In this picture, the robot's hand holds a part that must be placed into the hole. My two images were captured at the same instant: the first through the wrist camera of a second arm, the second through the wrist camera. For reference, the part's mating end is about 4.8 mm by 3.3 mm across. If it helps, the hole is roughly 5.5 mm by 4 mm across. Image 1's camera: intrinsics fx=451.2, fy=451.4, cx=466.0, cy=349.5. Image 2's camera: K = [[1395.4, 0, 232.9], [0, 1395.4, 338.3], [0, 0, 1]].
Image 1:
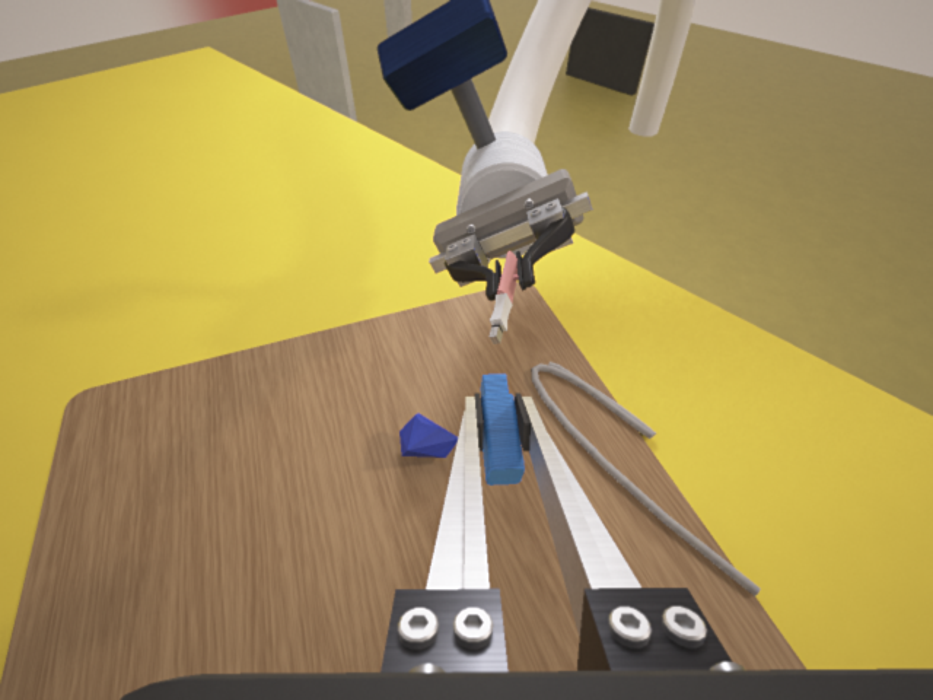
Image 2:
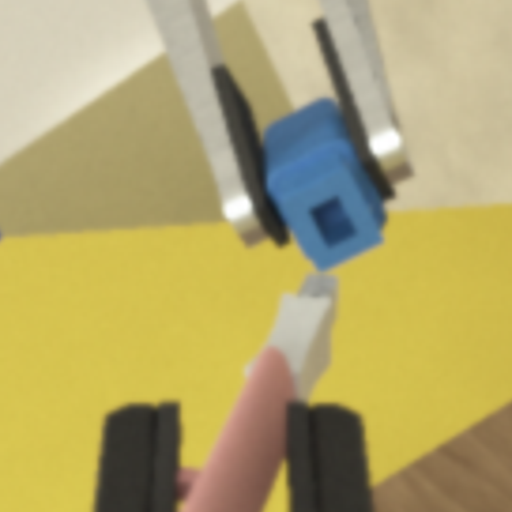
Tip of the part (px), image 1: x=494, y=340
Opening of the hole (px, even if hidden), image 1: x=493, y=382
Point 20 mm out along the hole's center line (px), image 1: x=487, y=341
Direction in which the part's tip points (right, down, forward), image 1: [-0.22, 0.76, -0.61]
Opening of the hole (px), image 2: x=332, y=222
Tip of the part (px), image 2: x=323, y=293
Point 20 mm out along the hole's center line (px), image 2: x=345, y=272
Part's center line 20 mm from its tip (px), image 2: x=282, y=385
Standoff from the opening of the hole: 21.1 mm
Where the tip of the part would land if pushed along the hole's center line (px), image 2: x=312, y=238
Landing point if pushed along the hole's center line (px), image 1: x=500, y=382
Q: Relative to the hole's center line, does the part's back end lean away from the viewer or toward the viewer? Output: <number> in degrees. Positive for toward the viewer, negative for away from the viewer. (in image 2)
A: -4.5
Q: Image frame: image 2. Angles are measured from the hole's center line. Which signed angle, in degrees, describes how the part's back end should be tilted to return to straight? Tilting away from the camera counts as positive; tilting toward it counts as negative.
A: -4.5°
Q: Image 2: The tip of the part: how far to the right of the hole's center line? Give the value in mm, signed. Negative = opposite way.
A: -2.8
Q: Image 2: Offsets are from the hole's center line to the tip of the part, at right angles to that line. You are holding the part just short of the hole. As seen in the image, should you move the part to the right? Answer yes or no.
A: Yes
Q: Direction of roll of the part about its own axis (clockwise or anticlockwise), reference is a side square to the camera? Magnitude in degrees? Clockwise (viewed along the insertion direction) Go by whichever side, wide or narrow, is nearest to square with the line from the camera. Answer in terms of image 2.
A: 20.7 degrees anticlockwise
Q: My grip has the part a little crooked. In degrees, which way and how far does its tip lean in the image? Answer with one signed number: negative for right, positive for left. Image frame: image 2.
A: -15.9°
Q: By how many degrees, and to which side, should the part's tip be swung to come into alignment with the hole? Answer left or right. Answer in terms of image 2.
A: 15.9 degrees, left
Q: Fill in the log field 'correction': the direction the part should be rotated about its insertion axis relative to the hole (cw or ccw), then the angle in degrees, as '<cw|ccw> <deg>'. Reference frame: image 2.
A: ccw 28.2
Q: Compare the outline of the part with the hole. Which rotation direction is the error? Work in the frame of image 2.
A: Clockwise
